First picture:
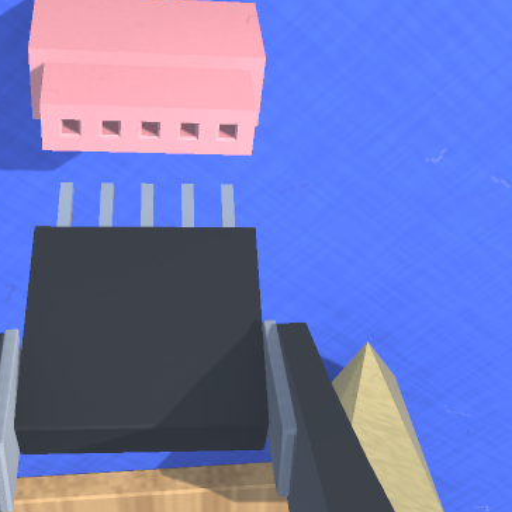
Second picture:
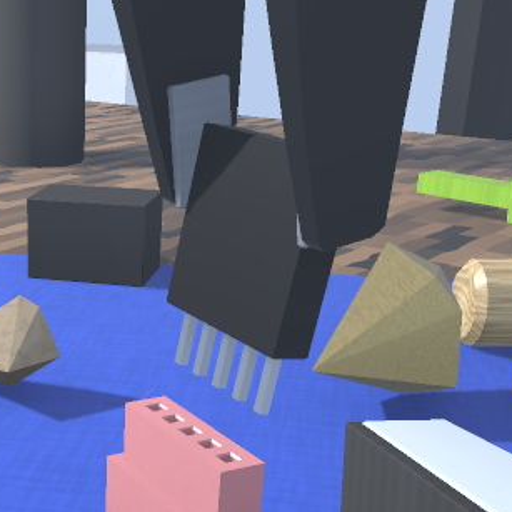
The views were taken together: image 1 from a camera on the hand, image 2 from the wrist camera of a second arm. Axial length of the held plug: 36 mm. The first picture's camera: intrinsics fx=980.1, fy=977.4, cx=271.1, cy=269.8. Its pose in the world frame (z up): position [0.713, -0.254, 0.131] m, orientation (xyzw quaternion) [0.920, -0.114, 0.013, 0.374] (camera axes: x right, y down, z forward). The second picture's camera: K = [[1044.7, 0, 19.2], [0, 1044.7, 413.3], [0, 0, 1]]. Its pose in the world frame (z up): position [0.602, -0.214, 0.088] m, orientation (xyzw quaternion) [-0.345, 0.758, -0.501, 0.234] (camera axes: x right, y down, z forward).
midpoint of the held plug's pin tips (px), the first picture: (147, 187)
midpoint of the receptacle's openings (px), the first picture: (149, 130)
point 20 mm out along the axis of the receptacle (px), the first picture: (152, 230)
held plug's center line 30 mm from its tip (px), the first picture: (144, 390)
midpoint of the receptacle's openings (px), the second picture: (190, 430)
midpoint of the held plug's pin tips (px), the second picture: (218, 386)
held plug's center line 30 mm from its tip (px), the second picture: (266, 183)
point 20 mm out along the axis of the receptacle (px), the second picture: (198, 302)
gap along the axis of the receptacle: 6.5 mm
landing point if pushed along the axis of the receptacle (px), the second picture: (215, 426)
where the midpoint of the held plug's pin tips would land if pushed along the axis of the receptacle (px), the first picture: (146, 156)
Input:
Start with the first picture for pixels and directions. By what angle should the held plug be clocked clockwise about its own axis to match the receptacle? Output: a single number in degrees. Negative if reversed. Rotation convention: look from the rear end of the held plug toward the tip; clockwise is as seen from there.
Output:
2.3
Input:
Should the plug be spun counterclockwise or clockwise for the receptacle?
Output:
Clockwise
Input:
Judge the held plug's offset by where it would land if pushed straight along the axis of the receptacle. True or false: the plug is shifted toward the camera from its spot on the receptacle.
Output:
False
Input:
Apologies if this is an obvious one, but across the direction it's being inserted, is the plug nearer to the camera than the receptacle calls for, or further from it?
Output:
further
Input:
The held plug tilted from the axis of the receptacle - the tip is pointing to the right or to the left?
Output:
right
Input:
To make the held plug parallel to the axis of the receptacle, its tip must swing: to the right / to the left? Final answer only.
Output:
left
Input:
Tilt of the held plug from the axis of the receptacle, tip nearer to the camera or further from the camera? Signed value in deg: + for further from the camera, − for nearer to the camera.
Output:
-9.7
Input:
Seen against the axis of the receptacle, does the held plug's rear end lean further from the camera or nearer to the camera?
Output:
further
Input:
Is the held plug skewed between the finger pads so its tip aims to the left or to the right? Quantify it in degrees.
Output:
right, 2.2°
